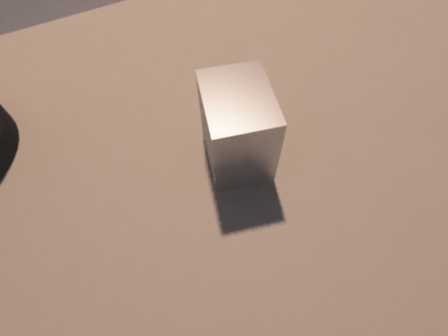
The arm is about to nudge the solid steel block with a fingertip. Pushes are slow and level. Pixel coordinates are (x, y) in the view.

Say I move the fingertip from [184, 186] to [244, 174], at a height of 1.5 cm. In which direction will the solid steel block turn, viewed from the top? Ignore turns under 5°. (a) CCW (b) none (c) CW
a
